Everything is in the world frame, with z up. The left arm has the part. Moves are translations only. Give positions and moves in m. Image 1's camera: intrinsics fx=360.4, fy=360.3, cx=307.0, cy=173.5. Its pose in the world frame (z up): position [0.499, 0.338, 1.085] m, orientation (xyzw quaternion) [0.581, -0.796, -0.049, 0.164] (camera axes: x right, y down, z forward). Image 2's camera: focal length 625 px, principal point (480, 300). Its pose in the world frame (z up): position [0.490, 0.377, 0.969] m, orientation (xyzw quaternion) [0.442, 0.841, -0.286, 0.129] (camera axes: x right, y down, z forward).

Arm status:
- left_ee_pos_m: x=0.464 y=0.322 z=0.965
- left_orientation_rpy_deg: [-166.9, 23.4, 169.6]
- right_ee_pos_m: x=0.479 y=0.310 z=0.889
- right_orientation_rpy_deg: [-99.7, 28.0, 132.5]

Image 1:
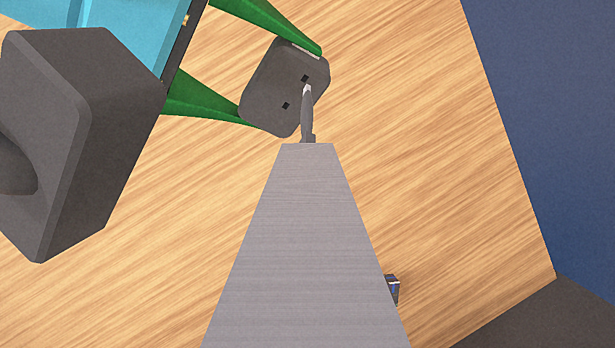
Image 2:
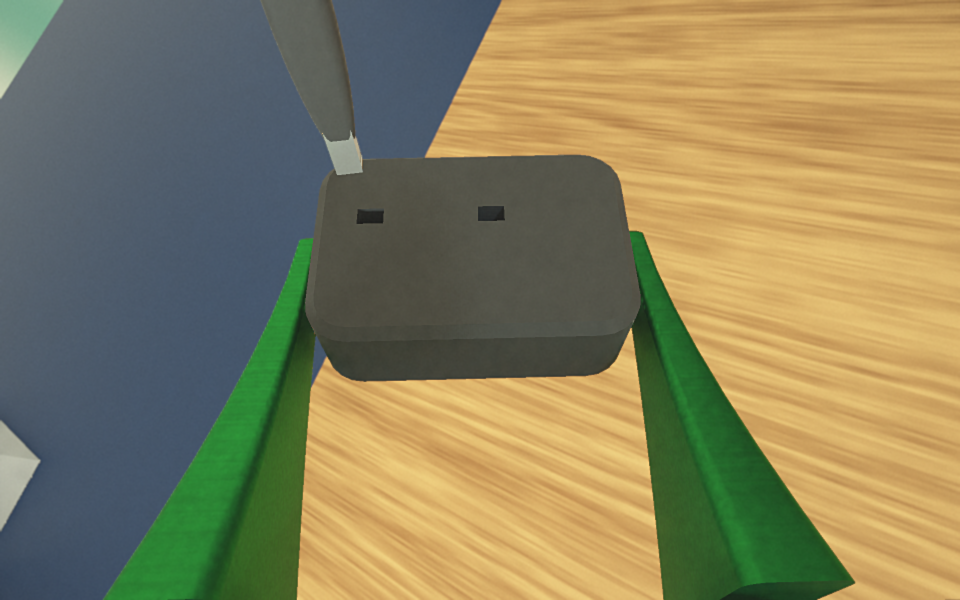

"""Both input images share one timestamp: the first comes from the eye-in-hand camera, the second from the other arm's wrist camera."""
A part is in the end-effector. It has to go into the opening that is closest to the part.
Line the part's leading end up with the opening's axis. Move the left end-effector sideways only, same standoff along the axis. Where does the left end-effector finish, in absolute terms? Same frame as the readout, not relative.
x=0.464 y=0.323 z=0.964
